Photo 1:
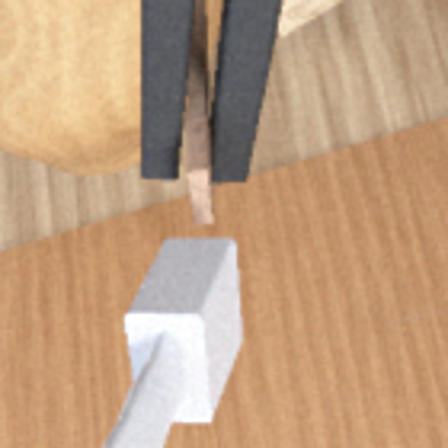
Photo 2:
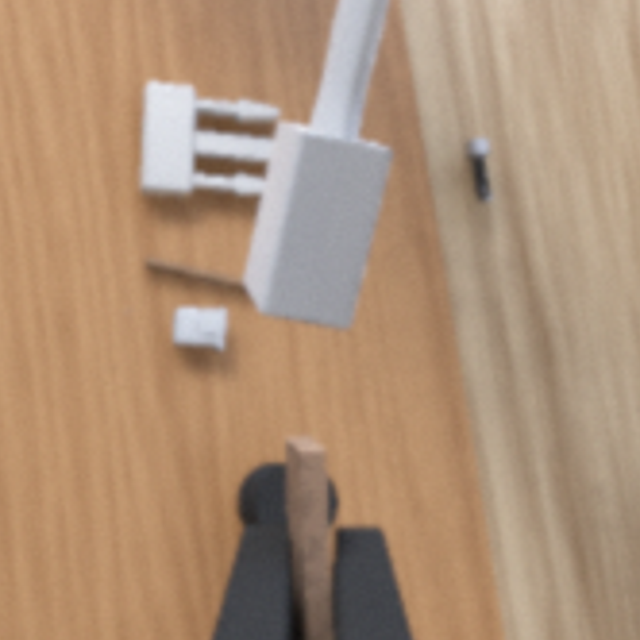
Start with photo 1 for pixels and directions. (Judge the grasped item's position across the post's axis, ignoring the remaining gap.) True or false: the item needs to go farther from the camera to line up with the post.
False
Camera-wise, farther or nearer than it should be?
Farther
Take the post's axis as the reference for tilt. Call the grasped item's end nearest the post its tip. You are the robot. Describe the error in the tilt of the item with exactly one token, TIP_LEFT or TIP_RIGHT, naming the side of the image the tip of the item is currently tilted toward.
TIP_RIGHT
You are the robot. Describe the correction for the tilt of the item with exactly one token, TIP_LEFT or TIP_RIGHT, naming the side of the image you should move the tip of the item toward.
TIP_LEFT
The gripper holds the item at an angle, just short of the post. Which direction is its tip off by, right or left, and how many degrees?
Right, 14.0 degrees
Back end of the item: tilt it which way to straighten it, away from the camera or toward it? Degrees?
Away from the camera, 9.6°
